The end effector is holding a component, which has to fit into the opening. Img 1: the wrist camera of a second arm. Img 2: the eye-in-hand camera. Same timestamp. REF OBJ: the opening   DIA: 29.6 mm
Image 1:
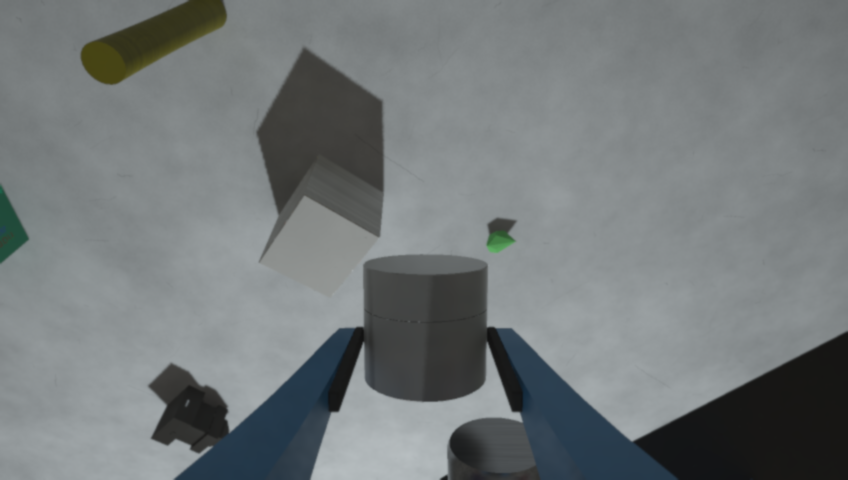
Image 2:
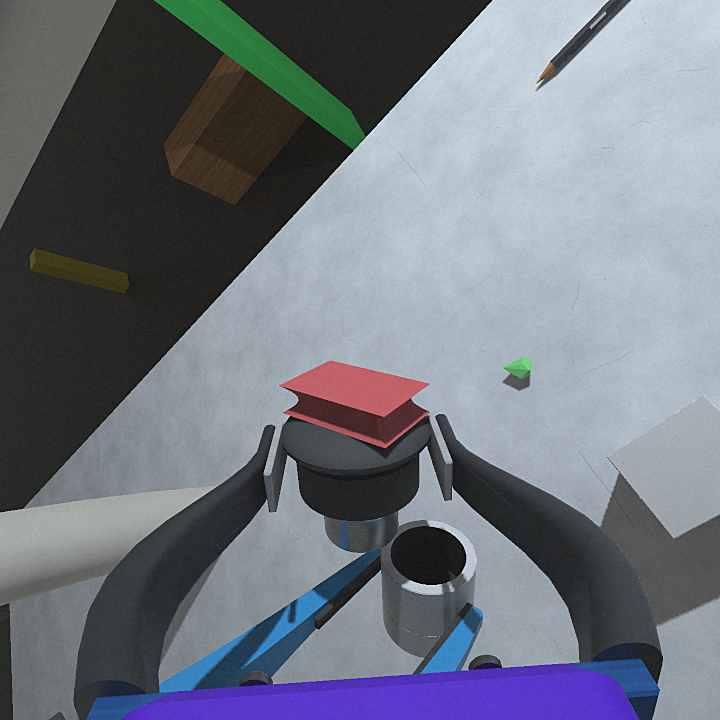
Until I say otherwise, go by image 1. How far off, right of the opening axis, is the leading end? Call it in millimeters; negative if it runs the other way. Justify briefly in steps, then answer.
Leading end at (497,442), opening at (425,375)
Gap along the axis ≈ 13.2 mm
Pushed straight in, it lands at (498,397)
Its miss has a component of 73.1 px right
Scale that way ≈ 3.41 px/mm
Offset = 73.1 / 3.41 = 21.4 mm
Answer: 21.4

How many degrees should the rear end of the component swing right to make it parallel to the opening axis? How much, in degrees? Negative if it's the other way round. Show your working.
Leading end at (497,442)
10 mm back along its center line: (497,474)
If it were straight, that would be at (496,475)
The difference has a component of 1.2 px right
At about 3.56 px/mm, that's 1.2 / 3.56 = 0.3 mm
Its rear end leans asin(0.3 / 10) = 2° that way, so its leading end points left
Answer: -2

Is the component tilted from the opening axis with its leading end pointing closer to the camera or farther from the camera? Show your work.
Leading end at (497,442)
10 mm back along its center line: (497,474)
If it were straight, that would be at (496,475)
The difference has a component of 0.9 px farther from the camera
At about 2.15 px/mm, that's 0.9 / 2.15 = 0.4 mm
Its rear end leans asin(0.4 / 10) = 2° that way, so its leading end points closer to the camera
Answer: Closer

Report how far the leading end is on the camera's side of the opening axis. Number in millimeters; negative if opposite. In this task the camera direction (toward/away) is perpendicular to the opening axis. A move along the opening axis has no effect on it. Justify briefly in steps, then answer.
Image 1: leading end at (497,442), opening at (425,375)
Image 2: leading end at (362,527), opening at (428,553)
Let g be the gap along the axis, d the offset away from image 1's camera, and s the offset to the right in image 1
s ≈ 21.4 mm
In image 1 it looks 18.0 mm out along the axis: 0.92 g - 0.38 d + 0.03 s = 18.0
In image 2 it looks 7.7 mm out along the axis: 0.69 g + 0.64 d + 0.34 s = 7.7
Solving: g = 13.2 mm, d = -13.6 mm
Answer: 13.6
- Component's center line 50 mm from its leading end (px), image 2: (355,411)
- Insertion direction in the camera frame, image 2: [0.05, 0.91, 0.41]
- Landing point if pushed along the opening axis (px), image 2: (363,552)
